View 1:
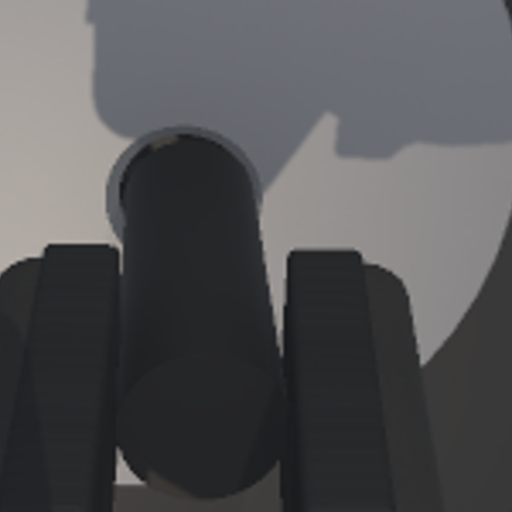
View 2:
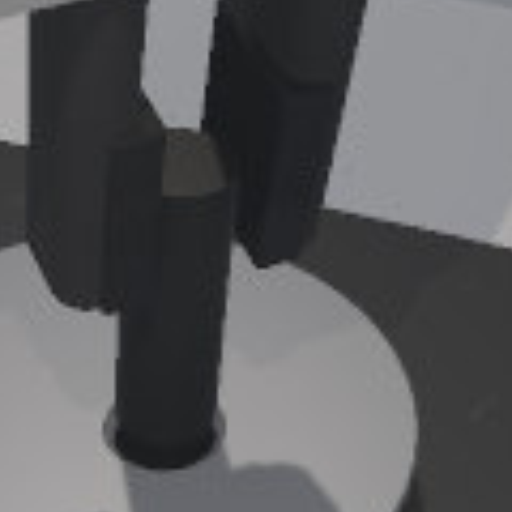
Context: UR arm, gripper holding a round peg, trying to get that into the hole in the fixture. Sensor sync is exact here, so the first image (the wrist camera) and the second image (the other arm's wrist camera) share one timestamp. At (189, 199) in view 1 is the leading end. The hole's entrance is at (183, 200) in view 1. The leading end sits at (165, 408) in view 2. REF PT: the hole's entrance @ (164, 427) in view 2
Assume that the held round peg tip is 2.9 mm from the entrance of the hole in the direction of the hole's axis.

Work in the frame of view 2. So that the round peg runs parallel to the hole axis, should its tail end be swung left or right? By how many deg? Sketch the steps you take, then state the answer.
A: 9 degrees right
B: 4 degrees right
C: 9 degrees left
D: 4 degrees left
Leading end at (165, 408)
50 mm back along its center line: (181, 169)
If it were straight, that would be at (157, 162)
The difference has a component of 23.5 px right
At about 6.74 px/mm, that's 23.5 / 6.74 = 3.5 mm
Its tail end leans asin(3.5 / 50) = 4° that way, so its leading end points left
=> D
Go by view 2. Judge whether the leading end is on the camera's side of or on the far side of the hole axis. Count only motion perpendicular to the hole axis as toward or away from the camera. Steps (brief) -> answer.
View 2: leading end at (165, 408), hole at (164, 427)
View 1: leading end at (189, 199), hole at (183, 200)
Let g be the gap along the axis, d the offset away from view 2's camera, and s the offset to the right in view 2
s ≈ 0.3 mm
In view 2 it looks 3.1 mm out along the axis: 0.72 g + 0.69 d = 3.1
In view 1 it looks -0.1 mm out along the axis: 0.38 g - 0.87 d + 0.33 s = -0.1
Solving: g = 2.9 mm, d = 1.5 mm
=> Far side
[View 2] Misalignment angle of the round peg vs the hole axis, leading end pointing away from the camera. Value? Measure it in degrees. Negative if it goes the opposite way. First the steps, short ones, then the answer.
Leading end at (165, 408)
50 mm back along its center line: (181, 169)
If it were straight, that would be at (157, 162)
The difference has a component of 6.7 px towards the camera
At about 3.78 px/mm, that's 6.7 / 3.78 = 1.8 mm
Its tail end leans asin(1.8 / 50) = 2° that way, so its leading end points away from the camera
=> 2
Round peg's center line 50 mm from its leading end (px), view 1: (203, 419)
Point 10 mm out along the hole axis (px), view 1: (181, 229)
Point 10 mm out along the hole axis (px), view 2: (163, 383)
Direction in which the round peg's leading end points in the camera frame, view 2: [-0.10, 0.70, 0.71]
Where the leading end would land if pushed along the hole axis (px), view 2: (165, 421)
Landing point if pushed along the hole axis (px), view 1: (190, 191)
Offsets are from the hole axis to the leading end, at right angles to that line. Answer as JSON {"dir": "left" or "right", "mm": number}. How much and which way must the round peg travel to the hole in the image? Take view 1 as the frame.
{"dir": "left", "mm": 0.8}
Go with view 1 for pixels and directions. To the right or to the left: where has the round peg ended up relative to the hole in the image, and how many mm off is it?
To the right, 0.8 mm
